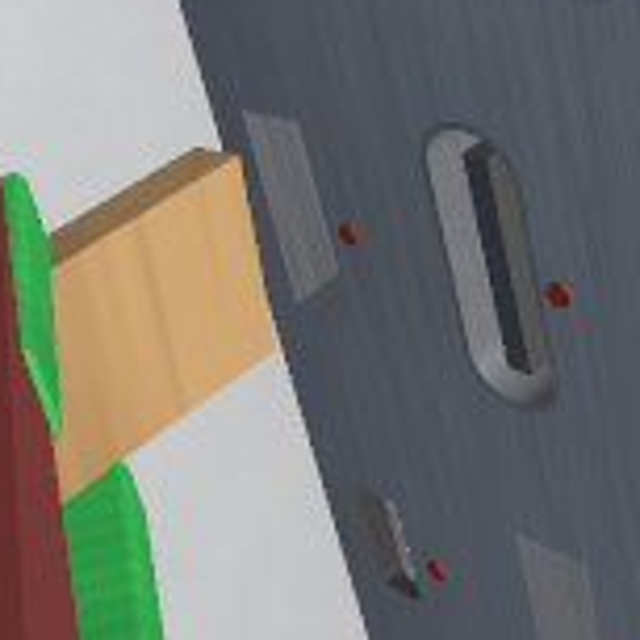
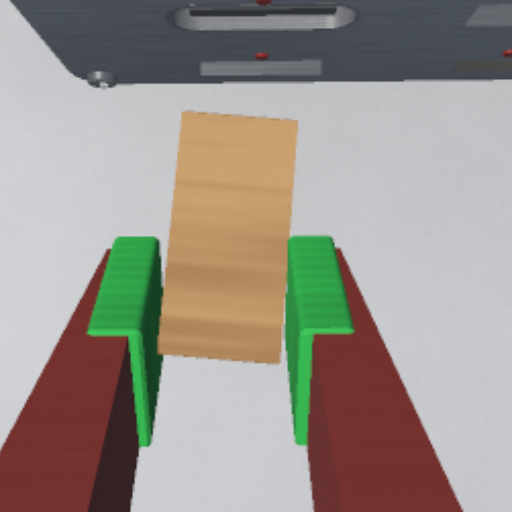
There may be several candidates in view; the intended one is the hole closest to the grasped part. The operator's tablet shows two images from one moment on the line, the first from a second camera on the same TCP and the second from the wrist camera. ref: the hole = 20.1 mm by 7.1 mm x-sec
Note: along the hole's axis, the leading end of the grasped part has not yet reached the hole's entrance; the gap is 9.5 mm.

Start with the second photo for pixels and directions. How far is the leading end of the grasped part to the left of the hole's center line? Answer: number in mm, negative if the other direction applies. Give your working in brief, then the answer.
Leading end at (240, 120), hole at (261, 68)
Gap along the axis ≈ 9.5 mm
Pushed straight in, it lands at (239, 60)
Its miss has a component of 21.6 px to the left
Scale that way ≈ 6.27 px/mm
Offset = 21.6 / 6.27 = 3.4 mm
Answer: 3.4

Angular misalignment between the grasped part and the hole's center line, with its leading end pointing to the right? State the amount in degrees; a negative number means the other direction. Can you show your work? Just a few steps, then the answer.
Leading end at (240, 120)
30 mm back along its center line: (222, 312)
If it were straight, that would be at (241, 314)
The difference has a component of 17.9 px to the left
At about 6.66 px/mm, that's 17.9 / 6.66 = 2.7 mm
Its back end leans asin(2.7 / 30) = 5° that way, so its leading end points to the right
Answer: 5

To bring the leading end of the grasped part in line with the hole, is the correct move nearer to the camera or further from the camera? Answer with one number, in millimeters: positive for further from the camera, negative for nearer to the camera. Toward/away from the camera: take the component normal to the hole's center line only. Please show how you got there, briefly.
The second photo: leading end at (240, 120), hole at (261, 68)
The first photo: leading end at (238, 248), hole at (297, 218)
Let g be the gap along the axis, d the offset away from the second photo's camera, and s the offset to the right in the second photo
s ≈ -3.4 mm
In the second photo it looks 7.8 mm out along the axis: 0.95 g + 0.31 d = 7.8
In the first photo it looks -0.7 mm across the axis (down is positive): -0.56 d + 0.83 s = -0.7
Solving: g = 9.4 mm, d = -3.8 mm
Answer: 3.8

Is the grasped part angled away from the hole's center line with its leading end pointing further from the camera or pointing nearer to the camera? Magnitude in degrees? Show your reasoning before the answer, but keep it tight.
If it were straight, the grasped part would be seen about 76° from end-on
It's seen about 71° from end-on
Its back end leans 76 - 71 = 5° nearer to the camera, so its leading end points further from the camera
Answer: 5 deg further

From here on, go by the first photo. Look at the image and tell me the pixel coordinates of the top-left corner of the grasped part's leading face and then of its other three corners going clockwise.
(197, 145), (240, 154), (278, 348), (236, 335)

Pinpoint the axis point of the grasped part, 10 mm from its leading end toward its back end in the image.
(152, 305)

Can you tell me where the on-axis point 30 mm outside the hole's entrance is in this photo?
(32, 403)

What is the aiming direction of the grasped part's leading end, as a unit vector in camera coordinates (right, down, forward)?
[0.75, -0.45, 0.48]

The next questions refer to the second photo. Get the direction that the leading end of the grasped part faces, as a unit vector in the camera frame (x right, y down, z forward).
[0.08, -0.98, 0.18]

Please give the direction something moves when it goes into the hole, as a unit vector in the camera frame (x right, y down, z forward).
[-0.01, -1.00, 0.09]

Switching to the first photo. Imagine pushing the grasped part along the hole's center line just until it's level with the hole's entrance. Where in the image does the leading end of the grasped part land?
(319, 192)

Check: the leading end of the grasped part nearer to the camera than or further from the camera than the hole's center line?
nearer

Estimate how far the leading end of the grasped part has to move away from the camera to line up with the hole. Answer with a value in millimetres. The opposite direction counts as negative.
5.1
